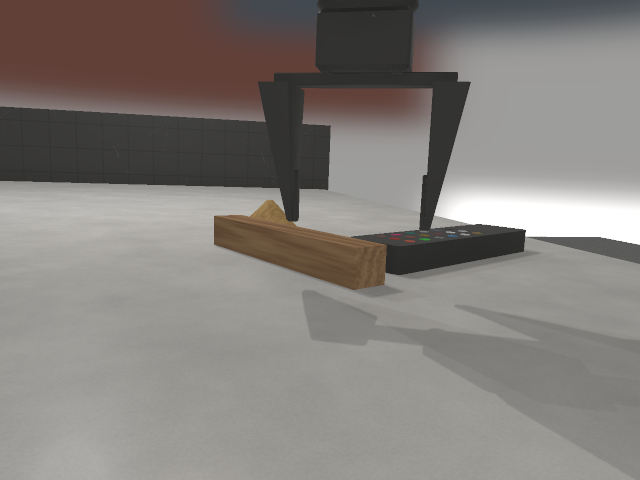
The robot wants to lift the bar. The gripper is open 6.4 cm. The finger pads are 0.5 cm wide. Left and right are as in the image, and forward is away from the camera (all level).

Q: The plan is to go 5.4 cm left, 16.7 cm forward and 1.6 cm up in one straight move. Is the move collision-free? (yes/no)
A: yes
